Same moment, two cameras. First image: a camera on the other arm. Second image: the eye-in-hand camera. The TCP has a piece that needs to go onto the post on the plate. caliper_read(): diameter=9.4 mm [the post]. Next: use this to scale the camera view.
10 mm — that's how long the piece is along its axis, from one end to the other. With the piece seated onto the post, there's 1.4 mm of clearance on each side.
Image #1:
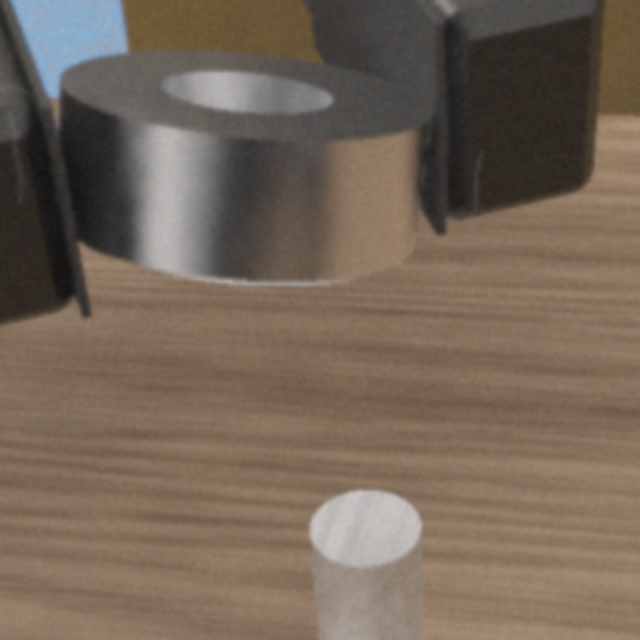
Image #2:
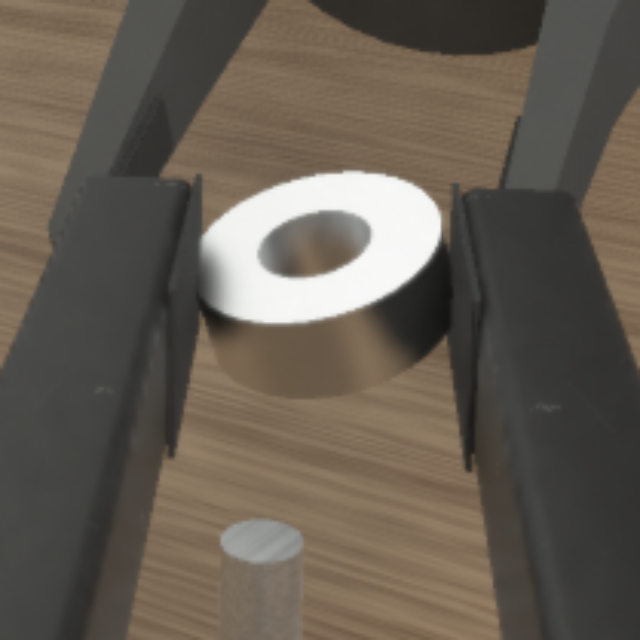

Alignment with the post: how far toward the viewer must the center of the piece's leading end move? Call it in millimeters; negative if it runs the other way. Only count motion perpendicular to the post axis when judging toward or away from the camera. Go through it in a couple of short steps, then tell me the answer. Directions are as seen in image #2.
Image #2: bottom at (334, 319), post at (262, 540)
Image #1: bottom at (235, 226), post at (365, 527)
Let g be the gap along the axis, d the offset away from image #2's camera, and s the offset to the right in image #2
s ≈ 7.4 mm
In image #2 it looks 22.9 mm out along the axis: 0.87 g + 0.5 d - 0.01 s = 22.9
In image #1 it looks 22.9 mm out along the axis: 0.73 g - 0.66 d - 0.2 s = 22.9
Solving: g = 29.1 mm, d = -4.7 mm
=> -4.7
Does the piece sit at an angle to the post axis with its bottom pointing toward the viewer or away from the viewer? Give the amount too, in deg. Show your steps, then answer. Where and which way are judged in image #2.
If it were straight, the piece would be seen about 67° from end-on
It's seen about 55° from end-on
Its back end leans 67 - 55 = 12° toward the viewer, so its bottom points away from the viewer
=> 12 degrees away
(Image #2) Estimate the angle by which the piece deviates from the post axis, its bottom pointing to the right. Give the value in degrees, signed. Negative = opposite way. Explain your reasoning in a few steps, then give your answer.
Bottom at (334, 319)
10 mm back along its center line: (314, 242)
If it were straight, that would be at (337, 230)
The difference has a component of 23.0 px to the left
At about 9.57 px/mm, that's 23.0 / 9.57 = 2.4 mm
Its back end leans asin(2.4 / 10) = 14° that way, so its bottom points to the right
=> 14
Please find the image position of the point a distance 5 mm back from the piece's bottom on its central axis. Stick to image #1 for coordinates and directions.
(241, 159)
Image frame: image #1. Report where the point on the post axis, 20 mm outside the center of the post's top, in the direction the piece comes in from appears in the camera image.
(355, 338)
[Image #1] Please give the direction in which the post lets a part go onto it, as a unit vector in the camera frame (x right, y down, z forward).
[0.08, 0.70, 0.71]
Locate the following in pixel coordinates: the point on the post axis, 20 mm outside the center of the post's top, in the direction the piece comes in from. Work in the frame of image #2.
(265, 377)
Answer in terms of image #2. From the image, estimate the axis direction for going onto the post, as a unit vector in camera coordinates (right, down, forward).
[-0.01, 0.97, 0.23]
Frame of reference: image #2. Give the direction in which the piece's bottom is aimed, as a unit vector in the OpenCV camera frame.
[0.24, 0.87, 0.42]
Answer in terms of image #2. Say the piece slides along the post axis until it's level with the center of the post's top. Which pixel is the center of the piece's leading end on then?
(327, 565)
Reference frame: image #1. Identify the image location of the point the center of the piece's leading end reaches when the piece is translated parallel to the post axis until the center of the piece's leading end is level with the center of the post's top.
(267, 514)
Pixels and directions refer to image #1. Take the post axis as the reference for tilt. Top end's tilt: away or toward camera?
away
